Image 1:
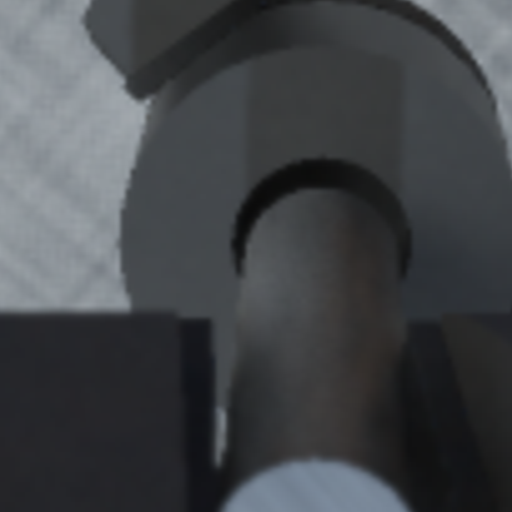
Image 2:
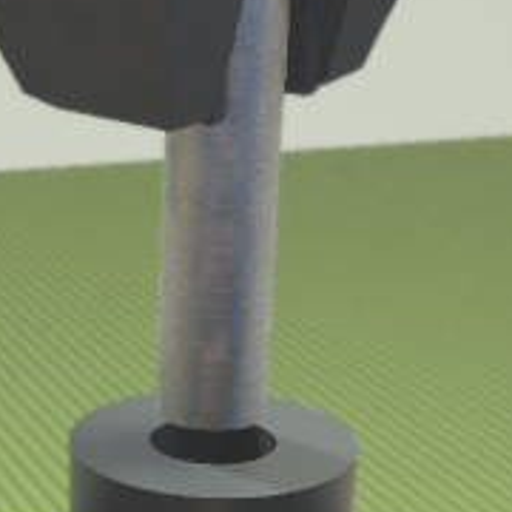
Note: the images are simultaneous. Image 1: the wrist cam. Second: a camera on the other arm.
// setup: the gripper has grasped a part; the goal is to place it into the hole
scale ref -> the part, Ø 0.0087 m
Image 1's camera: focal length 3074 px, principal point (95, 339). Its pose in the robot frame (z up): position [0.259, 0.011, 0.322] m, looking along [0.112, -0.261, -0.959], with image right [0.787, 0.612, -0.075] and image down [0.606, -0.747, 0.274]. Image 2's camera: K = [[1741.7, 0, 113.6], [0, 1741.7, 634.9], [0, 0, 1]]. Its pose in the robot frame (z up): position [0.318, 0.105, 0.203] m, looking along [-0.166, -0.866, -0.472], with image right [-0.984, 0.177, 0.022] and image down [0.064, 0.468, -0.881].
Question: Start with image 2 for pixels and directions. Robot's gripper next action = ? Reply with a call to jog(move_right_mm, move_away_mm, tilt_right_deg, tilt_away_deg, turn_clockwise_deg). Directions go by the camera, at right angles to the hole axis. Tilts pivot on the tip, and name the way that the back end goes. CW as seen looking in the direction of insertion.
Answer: jog(0.4, -0.3, 0, 0, 0)
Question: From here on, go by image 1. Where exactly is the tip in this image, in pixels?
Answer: (321, 262)
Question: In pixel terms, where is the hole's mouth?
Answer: (321, 244)
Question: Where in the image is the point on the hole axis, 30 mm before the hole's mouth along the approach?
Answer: (320, 398)
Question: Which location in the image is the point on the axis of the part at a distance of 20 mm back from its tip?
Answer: (319, 362)
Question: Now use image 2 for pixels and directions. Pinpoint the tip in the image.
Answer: (209, 410)
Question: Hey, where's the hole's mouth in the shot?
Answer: (212, 440)
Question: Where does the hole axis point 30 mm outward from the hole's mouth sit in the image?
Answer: (230, 54)
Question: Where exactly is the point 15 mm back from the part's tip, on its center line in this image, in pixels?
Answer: (218, 225)
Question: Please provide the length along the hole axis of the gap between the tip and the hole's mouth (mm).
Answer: 2
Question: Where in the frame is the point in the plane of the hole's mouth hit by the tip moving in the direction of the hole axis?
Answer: (208, 438)
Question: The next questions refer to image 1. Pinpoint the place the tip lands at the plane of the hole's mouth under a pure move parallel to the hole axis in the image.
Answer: (321, 251)
